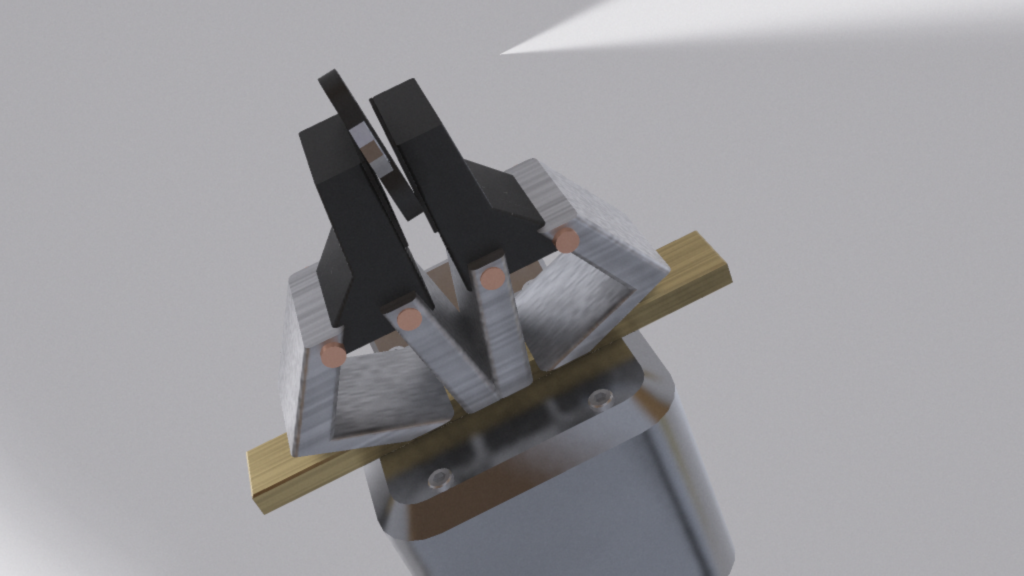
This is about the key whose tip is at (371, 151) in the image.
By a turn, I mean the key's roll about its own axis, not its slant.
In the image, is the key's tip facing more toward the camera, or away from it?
Toward

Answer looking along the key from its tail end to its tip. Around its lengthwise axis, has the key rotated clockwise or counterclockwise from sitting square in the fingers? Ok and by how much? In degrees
6.0 degrees clockwise

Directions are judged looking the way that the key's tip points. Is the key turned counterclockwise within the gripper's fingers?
No

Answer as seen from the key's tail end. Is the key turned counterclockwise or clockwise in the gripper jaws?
Clockwise

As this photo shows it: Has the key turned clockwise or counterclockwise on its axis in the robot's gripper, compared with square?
Counterclockwise
